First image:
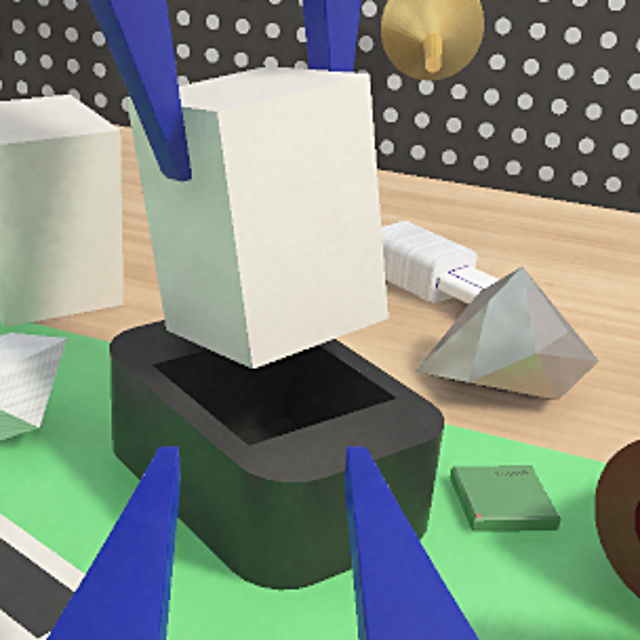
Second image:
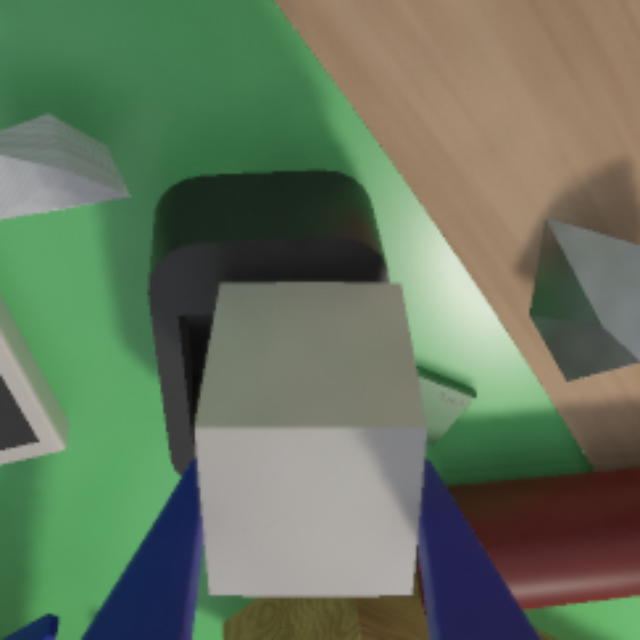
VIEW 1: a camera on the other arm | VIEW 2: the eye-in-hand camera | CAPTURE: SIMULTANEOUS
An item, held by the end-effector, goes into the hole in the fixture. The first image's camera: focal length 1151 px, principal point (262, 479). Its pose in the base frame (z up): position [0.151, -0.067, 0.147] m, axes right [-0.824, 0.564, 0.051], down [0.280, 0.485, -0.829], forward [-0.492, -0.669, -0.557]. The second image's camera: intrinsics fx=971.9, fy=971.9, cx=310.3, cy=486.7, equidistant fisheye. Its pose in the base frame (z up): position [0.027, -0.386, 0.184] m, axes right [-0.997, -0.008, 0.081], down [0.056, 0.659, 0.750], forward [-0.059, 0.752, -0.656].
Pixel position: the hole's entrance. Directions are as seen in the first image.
(272, 381)

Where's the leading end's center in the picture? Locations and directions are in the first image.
(274, 324)

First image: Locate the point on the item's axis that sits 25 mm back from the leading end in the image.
(260, 213)

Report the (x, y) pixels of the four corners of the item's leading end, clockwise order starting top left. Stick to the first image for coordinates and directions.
(166, 330), (293, 286), (388, 318), (252, 368)

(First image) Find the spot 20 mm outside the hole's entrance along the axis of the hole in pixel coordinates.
(278, 296)

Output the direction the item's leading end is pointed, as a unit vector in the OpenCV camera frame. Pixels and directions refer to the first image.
[0.12, 0.88, 0.46]

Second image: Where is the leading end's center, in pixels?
(310, 360)

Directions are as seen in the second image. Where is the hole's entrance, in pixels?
(272, 378)

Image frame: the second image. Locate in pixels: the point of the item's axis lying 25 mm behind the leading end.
(310, 428)

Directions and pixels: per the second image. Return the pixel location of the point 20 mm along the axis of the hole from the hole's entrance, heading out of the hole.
(277, 444)

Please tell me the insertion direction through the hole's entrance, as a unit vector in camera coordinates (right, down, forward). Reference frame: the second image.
[-0.08, -0.75, 0.66]

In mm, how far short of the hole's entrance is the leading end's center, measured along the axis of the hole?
7 mm

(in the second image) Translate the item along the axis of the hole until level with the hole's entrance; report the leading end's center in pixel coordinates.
(308, 338)

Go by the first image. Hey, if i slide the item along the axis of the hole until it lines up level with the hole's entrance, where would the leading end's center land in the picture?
(273, 352)

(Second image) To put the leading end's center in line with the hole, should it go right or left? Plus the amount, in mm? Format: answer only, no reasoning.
8 mm left

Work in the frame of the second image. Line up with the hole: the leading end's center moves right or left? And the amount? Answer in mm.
8 mm left

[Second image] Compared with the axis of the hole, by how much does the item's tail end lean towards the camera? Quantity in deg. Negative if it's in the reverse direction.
+11

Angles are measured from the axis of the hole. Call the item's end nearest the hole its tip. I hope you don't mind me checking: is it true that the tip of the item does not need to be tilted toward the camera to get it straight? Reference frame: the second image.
No

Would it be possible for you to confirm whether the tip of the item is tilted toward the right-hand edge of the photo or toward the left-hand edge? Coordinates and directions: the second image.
It is tilted toward the right-hand edge.

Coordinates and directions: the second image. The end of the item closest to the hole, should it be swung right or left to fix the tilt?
It should be swung left.

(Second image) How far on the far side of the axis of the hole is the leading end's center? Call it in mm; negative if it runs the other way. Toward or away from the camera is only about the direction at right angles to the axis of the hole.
-10

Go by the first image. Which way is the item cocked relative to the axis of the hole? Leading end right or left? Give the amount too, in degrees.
10° right

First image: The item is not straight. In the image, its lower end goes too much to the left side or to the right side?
right

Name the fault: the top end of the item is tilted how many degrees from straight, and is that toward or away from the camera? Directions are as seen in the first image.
6 degrees away from the camera
